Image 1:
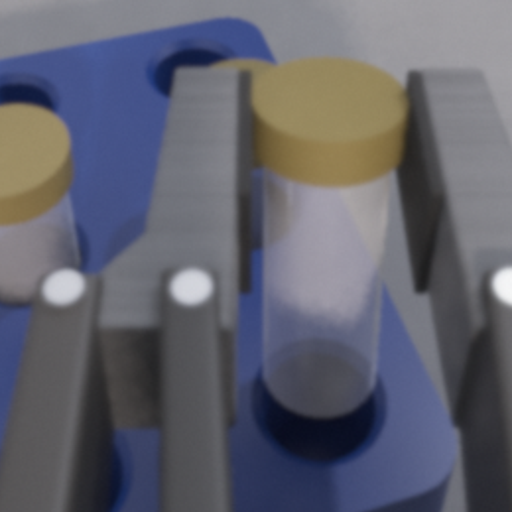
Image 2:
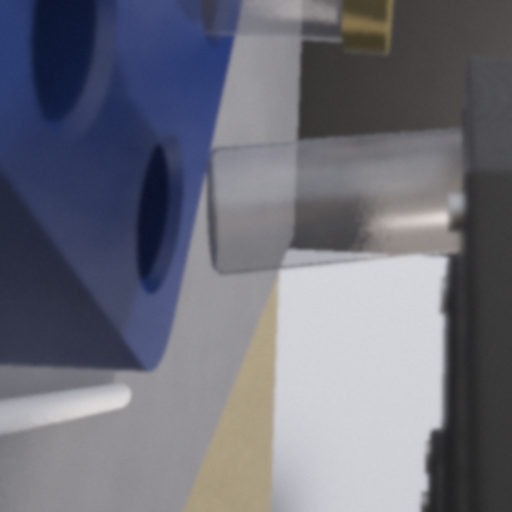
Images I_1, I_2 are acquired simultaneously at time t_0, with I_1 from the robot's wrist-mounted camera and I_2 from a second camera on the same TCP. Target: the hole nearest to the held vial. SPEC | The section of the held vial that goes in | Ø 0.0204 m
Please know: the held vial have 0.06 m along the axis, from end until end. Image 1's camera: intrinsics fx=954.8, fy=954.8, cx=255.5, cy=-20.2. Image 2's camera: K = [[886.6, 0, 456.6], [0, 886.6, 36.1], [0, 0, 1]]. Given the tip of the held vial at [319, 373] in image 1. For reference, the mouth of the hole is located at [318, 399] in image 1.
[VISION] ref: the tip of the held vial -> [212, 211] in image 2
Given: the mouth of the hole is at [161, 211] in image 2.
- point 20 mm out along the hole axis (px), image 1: [323, 336]
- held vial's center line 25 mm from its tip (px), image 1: [323, 268]
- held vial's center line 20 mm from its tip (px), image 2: [337, 200]
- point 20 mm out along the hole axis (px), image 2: [287, 217]
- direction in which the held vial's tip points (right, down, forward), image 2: [-0.98, 0.05, -0.19]
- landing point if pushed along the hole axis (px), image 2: [162, 208]
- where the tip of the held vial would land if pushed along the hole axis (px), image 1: [317, 397]
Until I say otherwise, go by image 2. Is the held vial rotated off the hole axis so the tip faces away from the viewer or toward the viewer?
toward
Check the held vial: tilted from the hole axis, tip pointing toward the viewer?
yes
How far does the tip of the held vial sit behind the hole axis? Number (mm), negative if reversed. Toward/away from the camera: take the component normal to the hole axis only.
0.1
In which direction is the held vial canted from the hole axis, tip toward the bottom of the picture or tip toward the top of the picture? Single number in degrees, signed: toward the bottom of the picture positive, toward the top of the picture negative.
8.1
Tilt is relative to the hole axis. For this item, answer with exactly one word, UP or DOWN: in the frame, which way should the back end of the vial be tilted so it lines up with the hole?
DOWN
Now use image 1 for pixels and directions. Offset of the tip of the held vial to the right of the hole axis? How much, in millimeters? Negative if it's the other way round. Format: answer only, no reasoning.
-0.3
